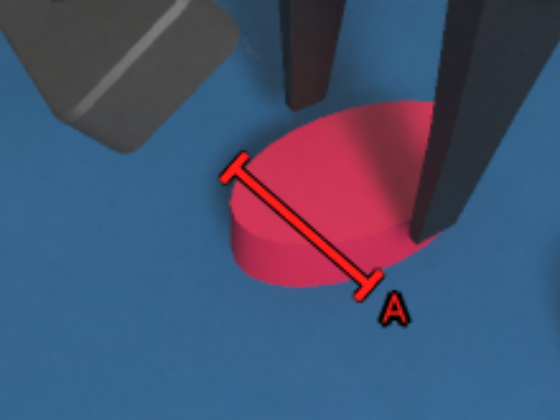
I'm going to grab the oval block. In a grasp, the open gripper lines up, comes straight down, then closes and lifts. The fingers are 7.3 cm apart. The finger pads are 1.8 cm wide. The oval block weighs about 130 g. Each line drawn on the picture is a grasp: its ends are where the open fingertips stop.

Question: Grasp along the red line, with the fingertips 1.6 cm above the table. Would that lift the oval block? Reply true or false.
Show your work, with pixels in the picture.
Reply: Open fingertips: [234, 167] and [368, 285]
Way in: clear.
The fingers overlap it by 1.2 cm from their tips.
Width at the pads: 5.4 cm
Once gripped, the pads press on it about 15° from head-on.
Weight: about 130 g
Center of mass: [357, 188], 3.2 cm horizontally from the middle of where it's gripped
The pads can hold that.
Answer: true
